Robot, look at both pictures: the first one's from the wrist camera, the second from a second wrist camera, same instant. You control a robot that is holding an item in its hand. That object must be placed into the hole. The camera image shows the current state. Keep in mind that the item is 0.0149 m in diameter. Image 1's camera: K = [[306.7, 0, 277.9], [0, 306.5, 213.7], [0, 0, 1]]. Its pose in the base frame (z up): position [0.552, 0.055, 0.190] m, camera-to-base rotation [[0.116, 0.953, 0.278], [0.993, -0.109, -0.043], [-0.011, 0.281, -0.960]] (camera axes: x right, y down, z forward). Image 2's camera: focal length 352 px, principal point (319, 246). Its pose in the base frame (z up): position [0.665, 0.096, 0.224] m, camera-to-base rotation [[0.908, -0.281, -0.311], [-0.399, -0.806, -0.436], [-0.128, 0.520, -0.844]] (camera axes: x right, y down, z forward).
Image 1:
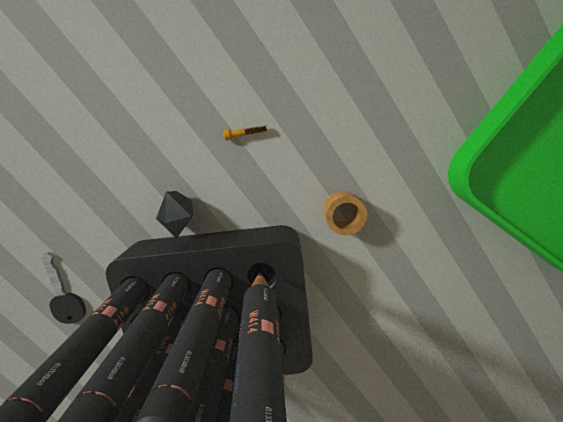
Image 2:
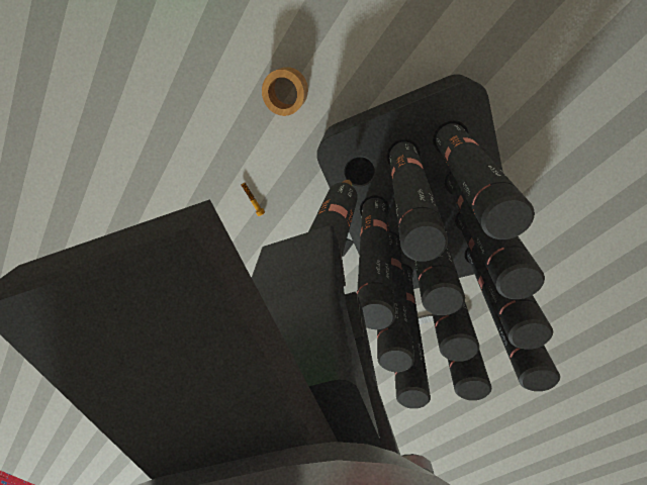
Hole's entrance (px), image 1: (261, 276)
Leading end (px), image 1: (260, 273)
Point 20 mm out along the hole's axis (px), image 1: (259, 295)
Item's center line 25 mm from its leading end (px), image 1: (259, 296)
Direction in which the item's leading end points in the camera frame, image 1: [-0.05, -0.24, 0.97]
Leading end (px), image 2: (348, 179)
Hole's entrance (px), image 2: (359, 171)
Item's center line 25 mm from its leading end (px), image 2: (342, 195)
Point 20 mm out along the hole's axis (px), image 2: (358, 184)
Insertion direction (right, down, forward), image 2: [0.13, -0.52, 0.84]
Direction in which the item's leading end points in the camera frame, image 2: [0.19, -0.47, 0.86]
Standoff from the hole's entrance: 8.3 mm
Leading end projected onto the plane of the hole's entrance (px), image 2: (349, 174)
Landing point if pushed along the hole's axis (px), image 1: (261, 267)

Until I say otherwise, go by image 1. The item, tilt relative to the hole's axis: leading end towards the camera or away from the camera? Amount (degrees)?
3° away

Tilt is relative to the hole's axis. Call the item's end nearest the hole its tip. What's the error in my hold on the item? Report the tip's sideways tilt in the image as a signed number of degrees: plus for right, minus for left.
-3°

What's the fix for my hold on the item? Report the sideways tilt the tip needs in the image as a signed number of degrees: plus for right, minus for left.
3°

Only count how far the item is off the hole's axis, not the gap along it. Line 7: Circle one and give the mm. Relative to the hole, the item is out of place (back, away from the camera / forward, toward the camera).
Forward, toward the camera, 6.0 mm

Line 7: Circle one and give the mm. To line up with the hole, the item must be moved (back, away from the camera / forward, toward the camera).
Back, away from the camera, 6.0 mm

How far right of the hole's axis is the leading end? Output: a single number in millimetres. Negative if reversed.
-1.1

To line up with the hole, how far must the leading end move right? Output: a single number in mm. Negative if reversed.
+1.1
